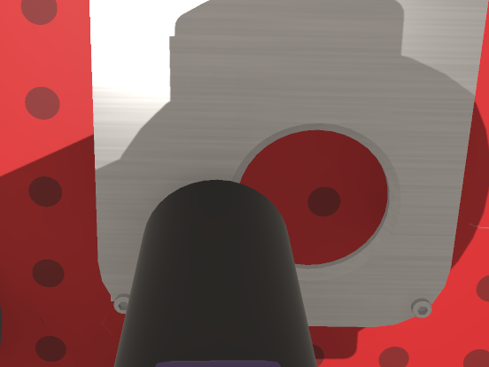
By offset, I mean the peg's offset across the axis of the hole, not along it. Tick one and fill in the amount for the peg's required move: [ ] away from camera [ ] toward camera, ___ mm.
Toward camera, 4.9 mm

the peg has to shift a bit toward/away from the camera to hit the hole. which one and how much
toward, 4.9 mm

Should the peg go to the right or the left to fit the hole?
It should go to the right.

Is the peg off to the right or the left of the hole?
It's off to the left.

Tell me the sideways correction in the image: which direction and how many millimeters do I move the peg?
Right, 21.7 mm
